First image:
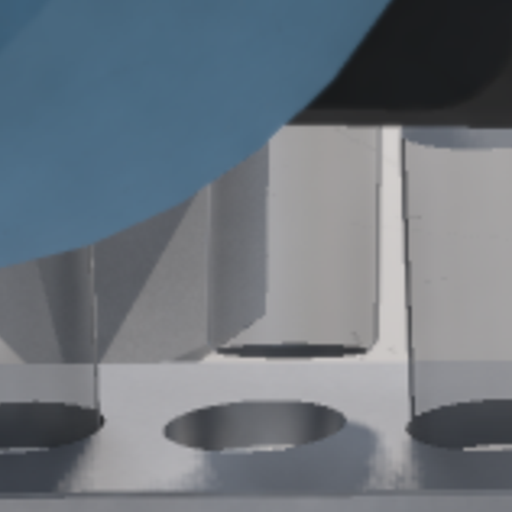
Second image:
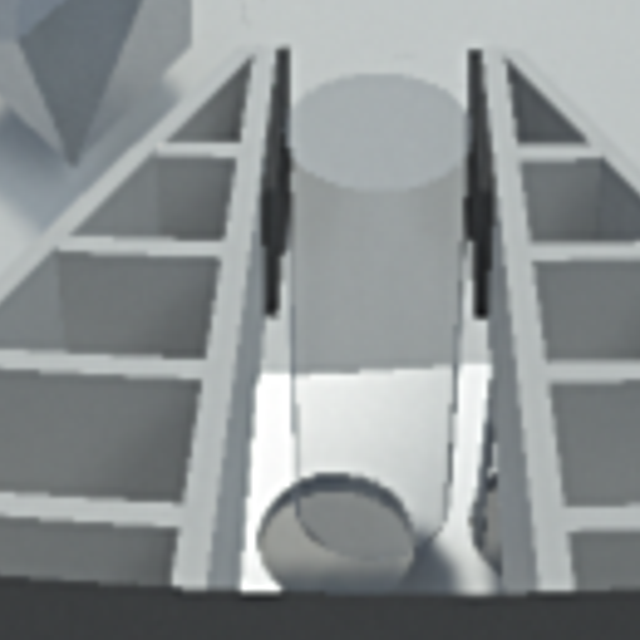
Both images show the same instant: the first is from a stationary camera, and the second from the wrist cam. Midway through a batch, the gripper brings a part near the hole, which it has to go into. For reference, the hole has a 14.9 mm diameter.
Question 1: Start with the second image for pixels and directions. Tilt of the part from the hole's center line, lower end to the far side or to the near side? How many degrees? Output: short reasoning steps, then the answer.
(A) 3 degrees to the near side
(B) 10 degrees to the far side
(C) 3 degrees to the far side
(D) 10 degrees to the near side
If it were straight, the part would be seen about 28° from end-on
It's seen about 38° from end-on
Its tail end leans 38 - 28 = 10° to the far side, so its lower end points to the near side
Answer: D

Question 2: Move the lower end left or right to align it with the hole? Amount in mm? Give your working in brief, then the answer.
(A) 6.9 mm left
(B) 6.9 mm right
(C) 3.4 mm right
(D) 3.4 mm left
Lower end at (371, 506), hole at (335, 538)
Gap along the axis ≈ 6.4 mm
Pushed straight in, it lands at (371, 537)
Its miss has a component of 35.9 px right
Scale that way ≈ 10.7 px/mm
Offset = 35.9 / 10.7 = 3.4 mm
Answer: D

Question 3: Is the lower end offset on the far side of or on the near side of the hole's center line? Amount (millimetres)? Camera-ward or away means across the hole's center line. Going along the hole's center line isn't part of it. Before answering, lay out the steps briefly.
The second image: lower end at (371, 506), hole at (335, 538)
The first image: lower end at (292, 351), hole at (254, 425)
Let g be the gap along the axis, d the offset away from the second image's camera, and s the offset to the right in the second image
s ≈ 3.4 mm
In the second image it looks 2.9 mm out along the axis: 0.45 g + 0.89 d - 0.02 s = 2.9
In the first image it looks 5.9 mm out along the axis: 0.96 g + 0.27 d - 0.07 s = 5.9
Solving: g = 6.4 mm, d = 0.1 mm
Answer: far side, 0.1 mm

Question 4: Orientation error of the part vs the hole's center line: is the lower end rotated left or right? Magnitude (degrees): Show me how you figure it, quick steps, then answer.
Lower end at (371, 506)
30 mm back along its center line: (376, 277)
If it were straight, that would be at (373, 328)
The difference has a component of 3.4 px right
At about 12.74 px/mm, that's 3.4 / 12.74 = 0.3 mm
Its tail end leans asin(0.3 / 30) = 1° that way, so its lower end points left
Answer: left, 1 degree
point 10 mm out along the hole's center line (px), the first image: (250, 308)
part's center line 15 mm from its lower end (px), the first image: (294, 169)
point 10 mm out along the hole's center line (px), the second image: (334, 489)
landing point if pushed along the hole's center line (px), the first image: (295, 425)

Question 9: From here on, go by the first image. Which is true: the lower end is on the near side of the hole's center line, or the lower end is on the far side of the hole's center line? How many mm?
near side, 0.7 mm
